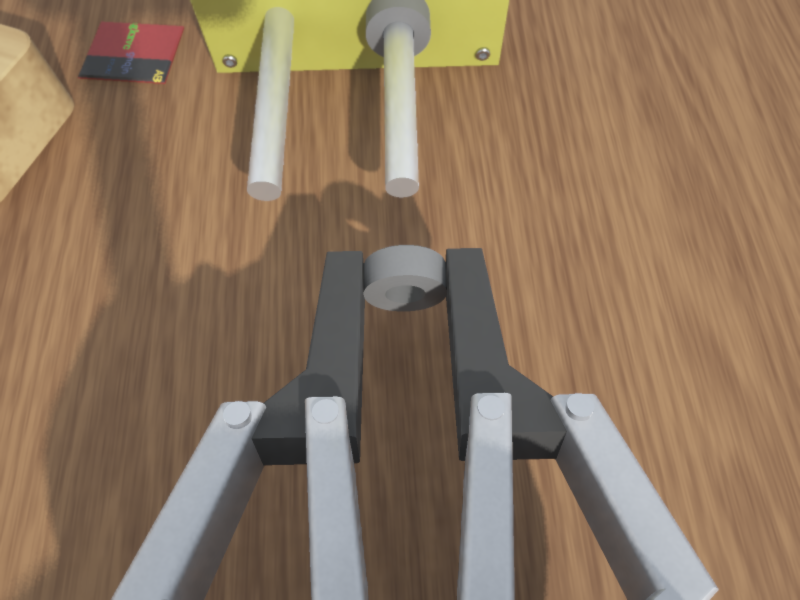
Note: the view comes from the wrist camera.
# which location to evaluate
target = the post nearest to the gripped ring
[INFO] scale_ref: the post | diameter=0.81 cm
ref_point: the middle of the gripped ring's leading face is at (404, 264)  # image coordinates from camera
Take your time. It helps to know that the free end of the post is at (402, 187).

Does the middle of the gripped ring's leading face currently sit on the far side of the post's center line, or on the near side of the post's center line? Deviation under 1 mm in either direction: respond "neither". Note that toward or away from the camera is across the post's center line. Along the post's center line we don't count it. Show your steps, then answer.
Leading end at (404, 264), post at (402, 187)
Gap along the axis ≈ 23.0 mm
Pushed straight on, it lands at (402, 179)
Its miss has a component of 8.3 px to the near side
Scale that way ≈ 2.49 px/mm
Offset = 8.3 / 2.49 = 3.3 mm
Answer: Near side
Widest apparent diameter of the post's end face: 33 px
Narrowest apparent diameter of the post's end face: 20 px
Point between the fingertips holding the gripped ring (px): (404, 266)
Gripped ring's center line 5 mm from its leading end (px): (405, 285)
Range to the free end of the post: 15.2 cm
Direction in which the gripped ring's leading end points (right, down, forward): [-0.02, -0.90, 0.43]
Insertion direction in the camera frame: [-0.02, -0.90, 0.43]
